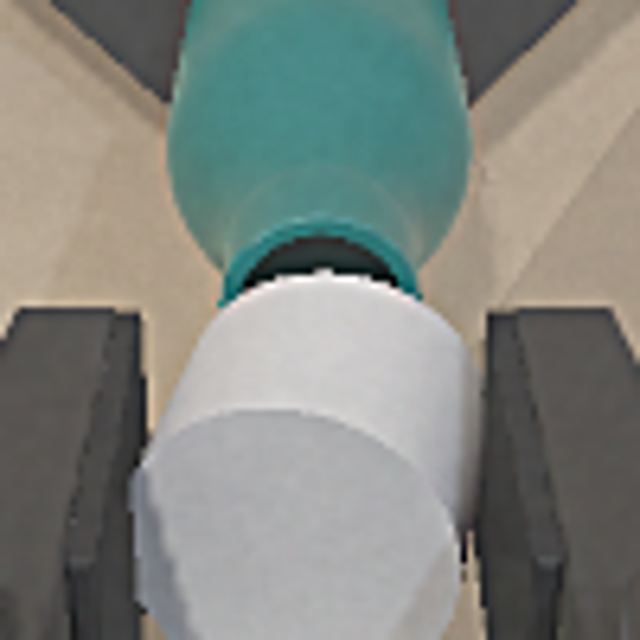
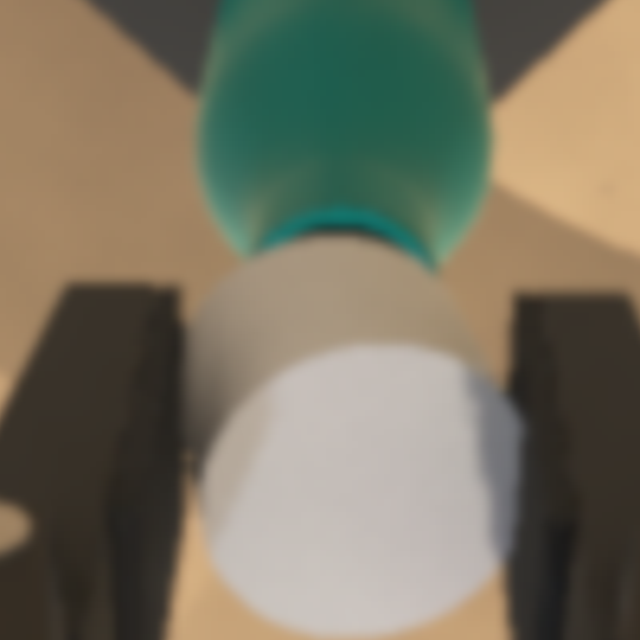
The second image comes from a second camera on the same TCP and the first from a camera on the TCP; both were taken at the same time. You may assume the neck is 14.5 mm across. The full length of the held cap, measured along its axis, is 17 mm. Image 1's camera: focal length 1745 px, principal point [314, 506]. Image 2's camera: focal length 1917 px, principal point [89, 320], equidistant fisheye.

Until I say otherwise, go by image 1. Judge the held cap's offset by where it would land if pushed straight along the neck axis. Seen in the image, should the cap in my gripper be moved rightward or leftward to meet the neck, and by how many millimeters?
Leftward, 1 mm

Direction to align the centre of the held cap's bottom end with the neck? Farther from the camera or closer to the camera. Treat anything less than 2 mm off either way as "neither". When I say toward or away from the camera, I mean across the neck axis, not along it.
neither

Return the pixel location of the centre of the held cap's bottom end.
[337, 410]

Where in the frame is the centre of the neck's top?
[320, 311]

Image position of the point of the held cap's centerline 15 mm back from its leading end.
[293, 543]

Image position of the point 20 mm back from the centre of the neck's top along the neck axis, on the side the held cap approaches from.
[321, 457]

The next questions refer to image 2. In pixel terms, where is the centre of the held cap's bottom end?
[323, 374]

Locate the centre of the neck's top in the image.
[341, 296]

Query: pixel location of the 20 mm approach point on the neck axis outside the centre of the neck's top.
[337, 434]

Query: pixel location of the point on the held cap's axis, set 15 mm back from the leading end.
[363, 484]

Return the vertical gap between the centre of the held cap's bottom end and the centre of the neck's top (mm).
13 mm

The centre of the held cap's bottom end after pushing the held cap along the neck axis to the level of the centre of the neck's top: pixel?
[327, 289]

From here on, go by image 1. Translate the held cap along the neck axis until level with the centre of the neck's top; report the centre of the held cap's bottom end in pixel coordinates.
[334, 319]
